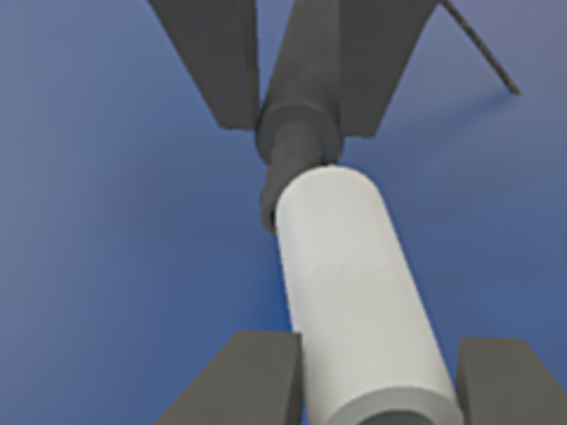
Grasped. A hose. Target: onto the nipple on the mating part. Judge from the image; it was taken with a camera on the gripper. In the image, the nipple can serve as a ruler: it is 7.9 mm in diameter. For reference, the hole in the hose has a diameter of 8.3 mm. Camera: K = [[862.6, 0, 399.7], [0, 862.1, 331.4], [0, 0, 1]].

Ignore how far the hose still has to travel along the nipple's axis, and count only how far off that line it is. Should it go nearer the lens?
No
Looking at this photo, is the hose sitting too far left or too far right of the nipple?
It's sitting too far right.
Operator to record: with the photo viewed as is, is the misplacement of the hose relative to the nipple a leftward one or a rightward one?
Rightward
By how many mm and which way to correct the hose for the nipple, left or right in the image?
6.1 mm left
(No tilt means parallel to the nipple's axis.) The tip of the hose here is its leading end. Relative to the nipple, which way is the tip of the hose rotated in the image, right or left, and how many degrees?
Left, 11 degrees
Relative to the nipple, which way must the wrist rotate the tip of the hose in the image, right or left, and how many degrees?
Right, 11 degrees
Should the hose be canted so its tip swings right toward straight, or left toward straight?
Right
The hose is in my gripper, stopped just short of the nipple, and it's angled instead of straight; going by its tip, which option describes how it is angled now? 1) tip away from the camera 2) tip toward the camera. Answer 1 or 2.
1
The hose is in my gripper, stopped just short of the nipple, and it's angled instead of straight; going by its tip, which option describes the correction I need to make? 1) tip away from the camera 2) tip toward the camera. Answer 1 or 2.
2
